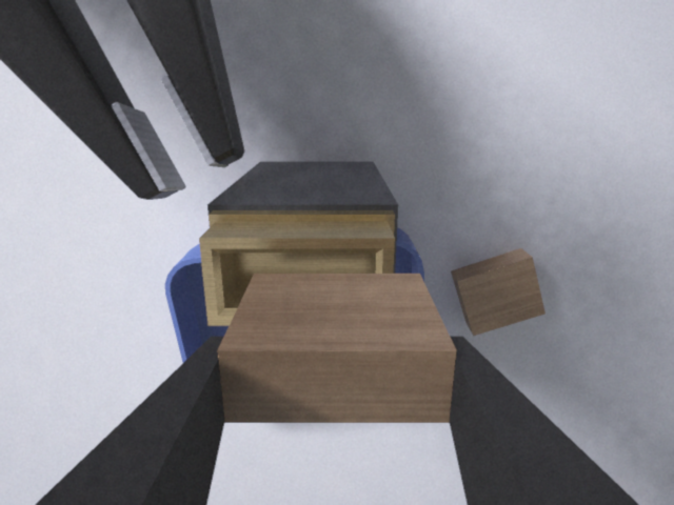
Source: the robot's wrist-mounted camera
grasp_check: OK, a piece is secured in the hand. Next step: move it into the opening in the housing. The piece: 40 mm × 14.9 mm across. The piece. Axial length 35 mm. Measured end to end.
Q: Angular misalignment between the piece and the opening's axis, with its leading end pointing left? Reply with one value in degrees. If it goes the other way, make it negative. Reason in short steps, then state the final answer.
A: Leading end at [337, 301]
30 mm back along its center line: [337, 372]
If it were straight, that would be at [337, 372]
The difference has a component of 0.0 px right
At about 5.46 px/mm, that's 0.0 / 5.46 = 0.0 mm
Its tail end leans asin(0.0 / 30) = 0° that way
Answer: 0
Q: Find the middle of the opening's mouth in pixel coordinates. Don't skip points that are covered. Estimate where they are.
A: [298, 283]
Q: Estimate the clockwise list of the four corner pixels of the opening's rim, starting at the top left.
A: [217, 254], [376, 254], [374, 311], [223, 311]
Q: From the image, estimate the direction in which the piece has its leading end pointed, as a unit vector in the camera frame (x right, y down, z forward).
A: [0.00, -0.33, 0.94]
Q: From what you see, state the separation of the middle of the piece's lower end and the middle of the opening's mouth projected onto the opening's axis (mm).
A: 9.5
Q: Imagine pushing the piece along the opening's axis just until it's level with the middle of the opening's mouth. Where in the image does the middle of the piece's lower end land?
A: [337, 285]
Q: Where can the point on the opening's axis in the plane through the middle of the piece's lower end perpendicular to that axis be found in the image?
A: [295, 298]
